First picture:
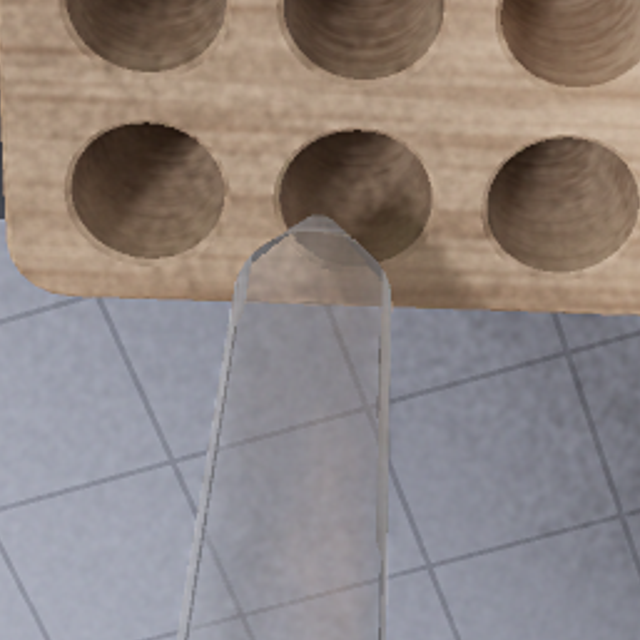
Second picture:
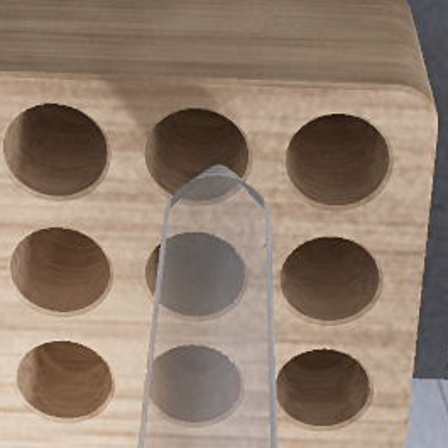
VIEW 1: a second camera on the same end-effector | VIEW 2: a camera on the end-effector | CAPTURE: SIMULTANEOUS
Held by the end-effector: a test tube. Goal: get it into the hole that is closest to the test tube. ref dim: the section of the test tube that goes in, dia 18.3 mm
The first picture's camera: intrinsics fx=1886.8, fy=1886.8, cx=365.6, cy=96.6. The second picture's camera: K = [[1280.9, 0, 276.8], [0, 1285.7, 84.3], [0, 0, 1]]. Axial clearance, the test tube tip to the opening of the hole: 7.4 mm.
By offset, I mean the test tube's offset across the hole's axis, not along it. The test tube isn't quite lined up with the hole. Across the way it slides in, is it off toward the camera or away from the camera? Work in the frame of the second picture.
toward
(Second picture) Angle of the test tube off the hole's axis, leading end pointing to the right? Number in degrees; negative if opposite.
-1
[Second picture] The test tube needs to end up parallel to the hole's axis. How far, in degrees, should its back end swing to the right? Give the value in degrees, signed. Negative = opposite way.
-1
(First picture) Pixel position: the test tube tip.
x=318, y=231
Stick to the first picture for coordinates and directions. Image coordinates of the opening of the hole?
x=355, y=201
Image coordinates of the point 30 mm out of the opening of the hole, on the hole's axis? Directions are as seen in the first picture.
x=354, y=327
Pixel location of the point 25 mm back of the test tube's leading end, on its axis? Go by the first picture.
x=309, y=340
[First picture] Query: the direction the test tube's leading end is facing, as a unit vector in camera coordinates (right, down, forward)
[0.02, -0.42, 0.91]
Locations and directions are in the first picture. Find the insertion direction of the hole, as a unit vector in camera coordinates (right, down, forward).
[0.00, -0.42, 0.91]
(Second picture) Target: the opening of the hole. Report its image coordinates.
x=196, y=157
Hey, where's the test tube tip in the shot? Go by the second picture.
x=219, y=175
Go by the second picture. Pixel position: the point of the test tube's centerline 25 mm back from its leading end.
x=216, y=250
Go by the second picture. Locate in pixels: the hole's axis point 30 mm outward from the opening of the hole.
x=186, y=243
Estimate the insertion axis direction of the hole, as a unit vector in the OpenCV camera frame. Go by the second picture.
[0.00, -0.42, 0.91]
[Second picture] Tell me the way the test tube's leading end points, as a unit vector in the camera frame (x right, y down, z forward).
[-0.02, -0.42, 0.91]
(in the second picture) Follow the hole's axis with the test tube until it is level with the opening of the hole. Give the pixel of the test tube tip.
x=220, y=156
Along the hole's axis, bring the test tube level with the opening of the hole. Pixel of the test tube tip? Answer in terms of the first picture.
x=320, y=202
